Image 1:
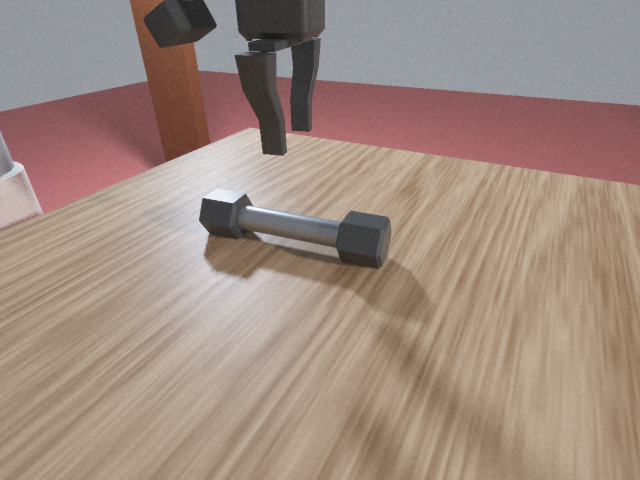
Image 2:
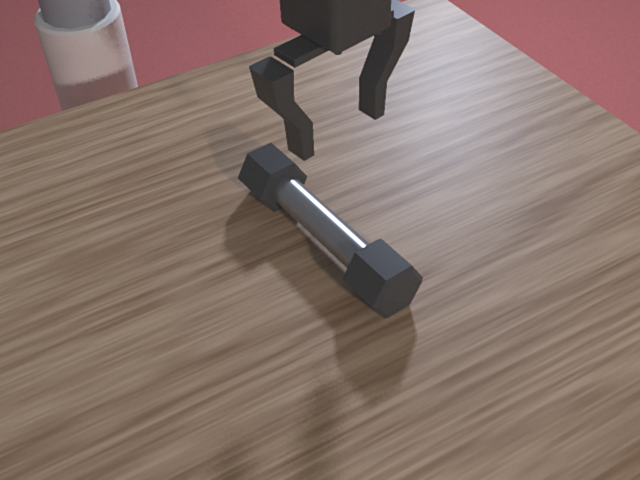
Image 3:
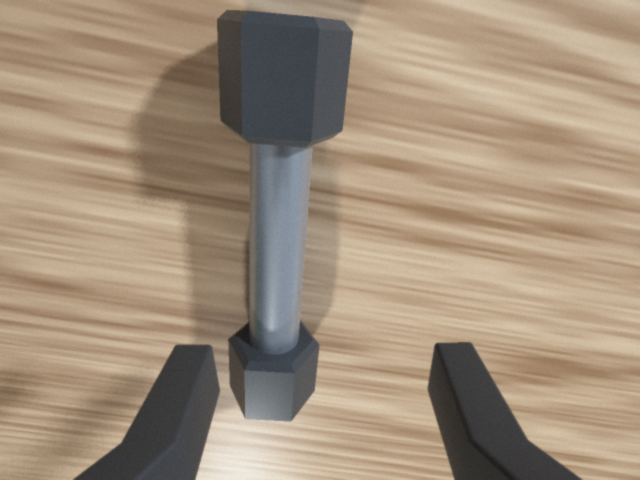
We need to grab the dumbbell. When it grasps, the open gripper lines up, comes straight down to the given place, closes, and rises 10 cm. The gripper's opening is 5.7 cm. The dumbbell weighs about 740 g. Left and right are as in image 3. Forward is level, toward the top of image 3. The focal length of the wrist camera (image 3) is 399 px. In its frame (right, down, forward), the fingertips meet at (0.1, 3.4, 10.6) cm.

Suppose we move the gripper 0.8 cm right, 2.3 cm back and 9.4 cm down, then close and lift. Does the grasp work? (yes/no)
no

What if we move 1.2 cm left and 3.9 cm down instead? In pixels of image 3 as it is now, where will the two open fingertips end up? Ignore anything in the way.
(206, 286) and (368, 284)
